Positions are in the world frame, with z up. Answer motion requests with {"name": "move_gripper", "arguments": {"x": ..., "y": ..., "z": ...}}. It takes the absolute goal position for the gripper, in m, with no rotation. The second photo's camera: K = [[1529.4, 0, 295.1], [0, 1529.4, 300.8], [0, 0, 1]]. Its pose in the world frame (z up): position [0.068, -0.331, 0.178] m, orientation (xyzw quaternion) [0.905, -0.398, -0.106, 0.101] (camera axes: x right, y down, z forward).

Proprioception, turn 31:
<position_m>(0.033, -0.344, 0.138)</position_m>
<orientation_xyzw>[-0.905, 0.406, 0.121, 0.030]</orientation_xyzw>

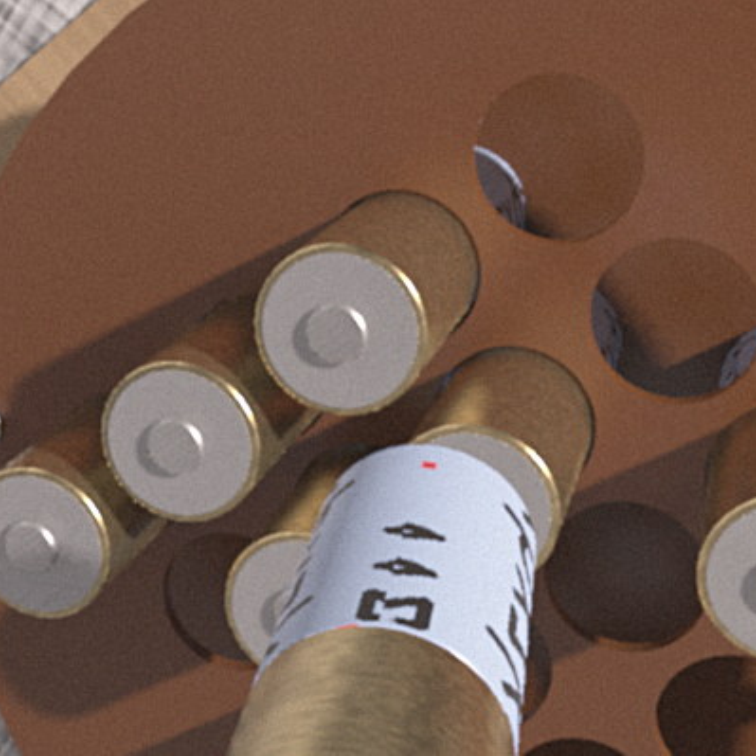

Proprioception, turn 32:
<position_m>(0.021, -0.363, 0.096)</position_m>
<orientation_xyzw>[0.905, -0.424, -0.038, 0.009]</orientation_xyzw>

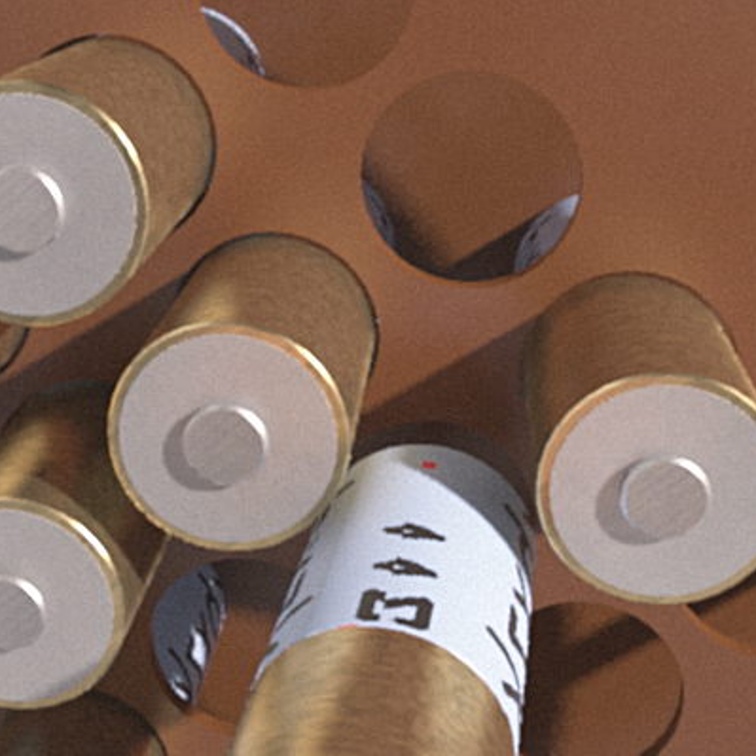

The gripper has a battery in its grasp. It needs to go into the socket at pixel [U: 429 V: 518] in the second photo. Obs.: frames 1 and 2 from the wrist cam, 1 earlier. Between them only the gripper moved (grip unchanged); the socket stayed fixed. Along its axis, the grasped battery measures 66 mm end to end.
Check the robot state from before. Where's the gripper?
(0.021, -0.363, 0.096)
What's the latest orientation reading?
[0.905, -0.424, -0.038, 0.009]
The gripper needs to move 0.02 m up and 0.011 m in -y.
{"name": "move_gripper", "arguments": {"x": 0.021, "y": -0.374, "z": 0.116}}
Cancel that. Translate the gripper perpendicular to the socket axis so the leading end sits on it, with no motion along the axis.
{"name": "move_gripper", "arguments": {"x": 0.018, "y": -0.366, "z": 0.096}}
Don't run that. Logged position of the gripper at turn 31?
(0.033, -0.344, 0.138)
